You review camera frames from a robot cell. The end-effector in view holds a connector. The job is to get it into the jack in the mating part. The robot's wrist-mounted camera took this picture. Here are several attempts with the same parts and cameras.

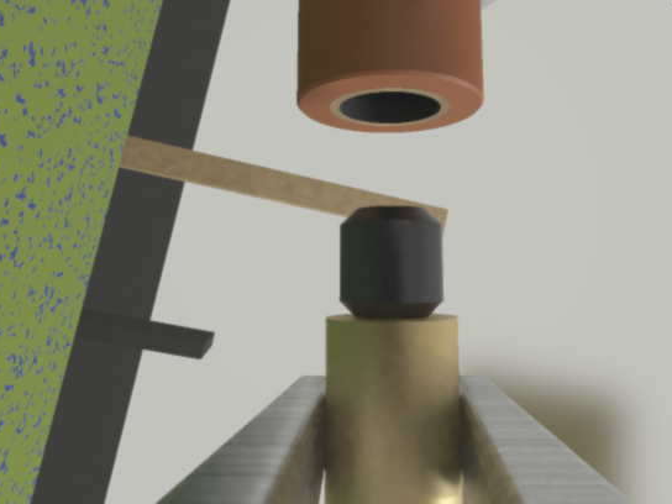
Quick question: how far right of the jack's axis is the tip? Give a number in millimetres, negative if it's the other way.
0.0
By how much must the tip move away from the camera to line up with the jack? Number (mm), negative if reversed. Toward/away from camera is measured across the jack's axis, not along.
0.0
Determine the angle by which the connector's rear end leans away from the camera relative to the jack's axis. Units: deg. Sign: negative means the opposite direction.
0
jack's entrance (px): [389, 108]
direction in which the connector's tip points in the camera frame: [-0.01, -0.99, 0.13]

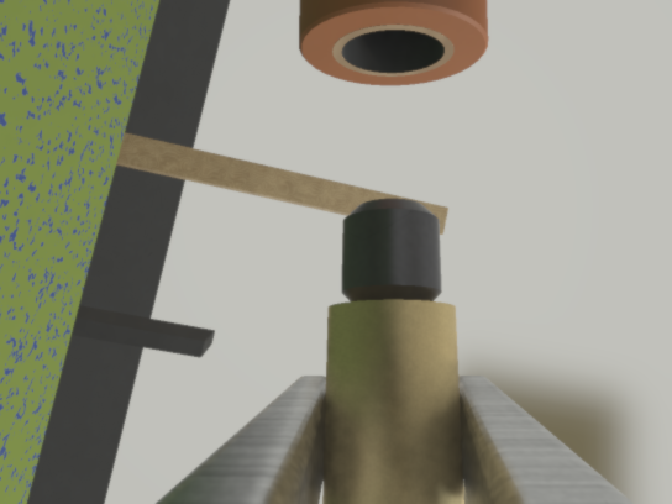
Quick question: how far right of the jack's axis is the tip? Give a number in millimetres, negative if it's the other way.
-0.5
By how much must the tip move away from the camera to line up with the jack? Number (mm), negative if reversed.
-6.3
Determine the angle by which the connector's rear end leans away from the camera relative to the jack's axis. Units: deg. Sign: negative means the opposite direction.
-10
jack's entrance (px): [393, 53]
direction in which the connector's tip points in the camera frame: [0.00, -0.95, 0.30]
